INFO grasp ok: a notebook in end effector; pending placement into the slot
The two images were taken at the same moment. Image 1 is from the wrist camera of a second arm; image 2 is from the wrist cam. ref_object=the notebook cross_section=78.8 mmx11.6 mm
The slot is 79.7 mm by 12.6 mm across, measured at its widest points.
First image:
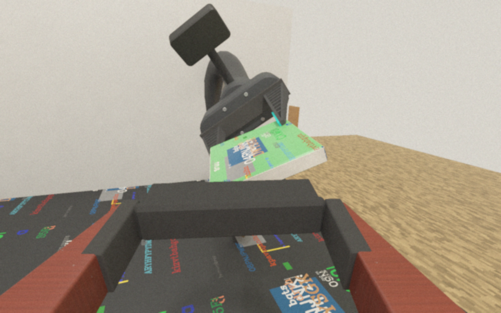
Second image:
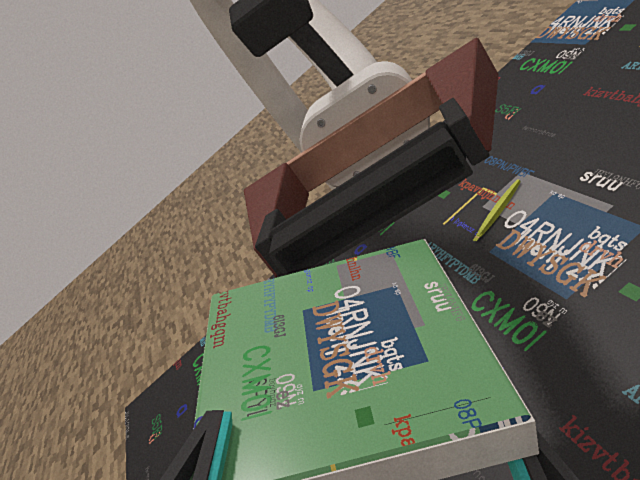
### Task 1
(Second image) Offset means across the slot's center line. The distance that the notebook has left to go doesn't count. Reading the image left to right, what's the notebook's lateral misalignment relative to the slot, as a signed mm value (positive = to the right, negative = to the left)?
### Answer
-18.6 mm
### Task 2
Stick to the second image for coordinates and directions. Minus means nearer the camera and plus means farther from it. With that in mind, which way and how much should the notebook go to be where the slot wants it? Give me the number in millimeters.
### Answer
-14.6 mm
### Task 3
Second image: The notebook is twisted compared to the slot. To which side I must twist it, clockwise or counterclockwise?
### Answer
Counterclockwise
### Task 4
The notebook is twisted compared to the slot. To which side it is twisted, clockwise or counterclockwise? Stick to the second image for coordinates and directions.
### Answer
Clockwise
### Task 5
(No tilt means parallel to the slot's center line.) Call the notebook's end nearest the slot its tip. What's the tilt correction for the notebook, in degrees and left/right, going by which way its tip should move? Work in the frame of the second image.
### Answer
6° right
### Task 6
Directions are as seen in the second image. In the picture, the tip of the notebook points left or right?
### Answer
left
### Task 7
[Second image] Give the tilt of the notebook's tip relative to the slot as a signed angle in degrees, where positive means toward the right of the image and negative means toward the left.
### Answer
-6°
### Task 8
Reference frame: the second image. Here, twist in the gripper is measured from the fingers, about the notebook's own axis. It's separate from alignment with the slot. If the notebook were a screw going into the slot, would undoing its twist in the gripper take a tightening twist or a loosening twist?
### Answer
It would take a tightening twist of 14 degrees.
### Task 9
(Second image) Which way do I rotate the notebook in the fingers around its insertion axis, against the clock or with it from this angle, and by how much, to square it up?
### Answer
With the clock, 14°
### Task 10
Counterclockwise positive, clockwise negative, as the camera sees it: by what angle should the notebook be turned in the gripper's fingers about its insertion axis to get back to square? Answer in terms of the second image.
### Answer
-14°
